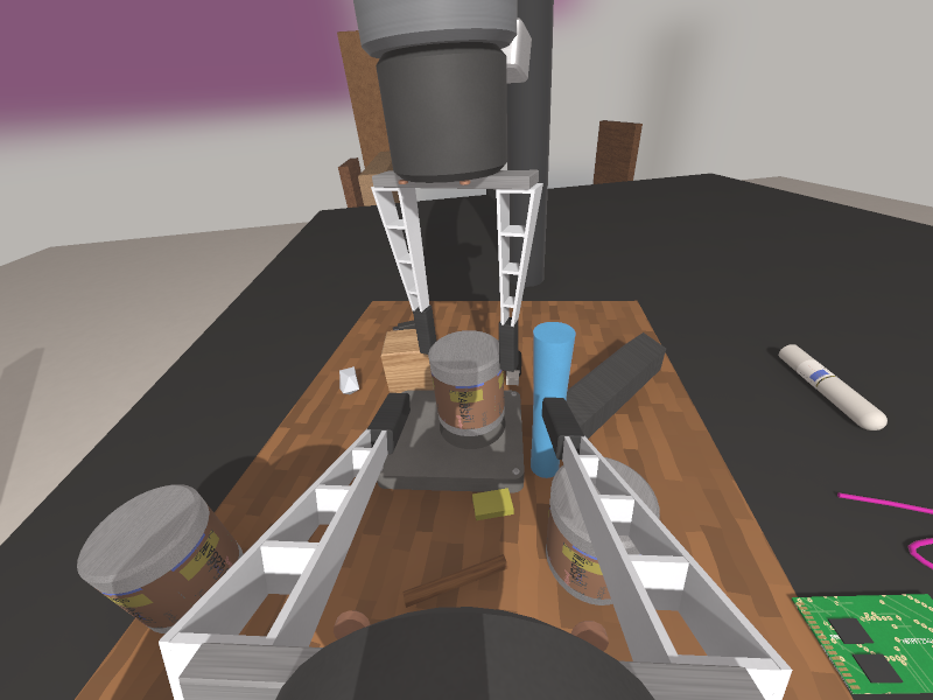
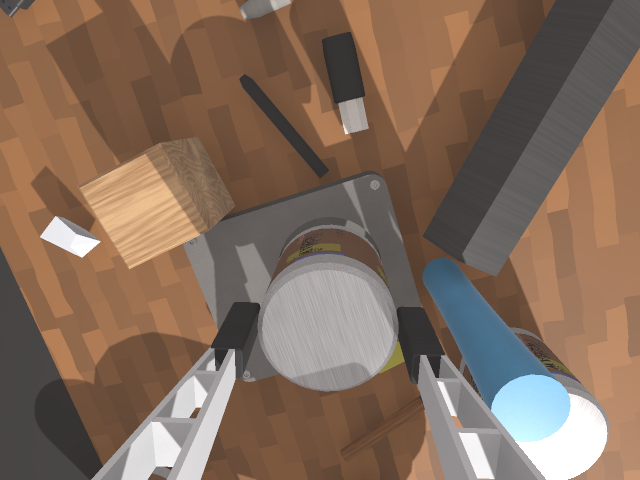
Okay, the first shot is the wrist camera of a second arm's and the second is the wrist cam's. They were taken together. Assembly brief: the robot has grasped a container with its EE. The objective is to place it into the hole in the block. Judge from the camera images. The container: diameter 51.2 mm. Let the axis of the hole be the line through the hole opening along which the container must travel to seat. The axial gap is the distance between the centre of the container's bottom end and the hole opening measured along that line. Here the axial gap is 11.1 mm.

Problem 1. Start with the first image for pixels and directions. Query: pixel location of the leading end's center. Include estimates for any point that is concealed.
(471, 413)

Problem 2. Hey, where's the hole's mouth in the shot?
(472, 423)

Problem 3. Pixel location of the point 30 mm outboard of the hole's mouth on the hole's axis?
(469, 394)

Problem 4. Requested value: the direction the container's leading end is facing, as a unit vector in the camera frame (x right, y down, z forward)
[0.07, 0.83, 0.55]

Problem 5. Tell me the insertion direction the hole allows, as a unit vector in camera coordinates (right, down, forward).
[0.07, 0.83, 0.55]

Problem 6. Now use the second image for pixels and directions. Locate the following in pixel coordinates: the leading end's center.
(329, 274)

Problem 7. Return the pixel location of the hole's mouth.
(330, 267)

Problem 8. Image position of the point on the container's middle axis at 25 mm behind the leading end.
(329, 294)

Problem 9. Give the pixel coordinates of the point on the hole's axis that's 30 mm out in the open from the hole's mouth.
(329, 288)

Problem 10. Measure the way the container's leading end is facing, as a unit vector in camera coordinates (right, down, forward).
[0.04, -0.27, 0.96]

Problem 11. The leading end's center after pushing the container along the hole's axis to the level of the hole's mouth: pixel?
(330, 267)

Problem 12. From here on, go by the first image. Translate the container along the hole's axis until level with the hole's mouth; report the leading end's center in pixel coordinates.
(472, 423)

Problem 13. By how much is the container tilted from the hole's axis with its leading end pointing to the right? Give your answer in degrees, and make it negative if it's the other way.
0.4

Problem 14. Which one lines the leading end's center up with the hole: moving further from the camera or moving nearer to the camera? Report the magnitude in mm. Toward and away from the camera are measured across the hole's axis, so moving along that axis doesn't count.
0.1 mm further
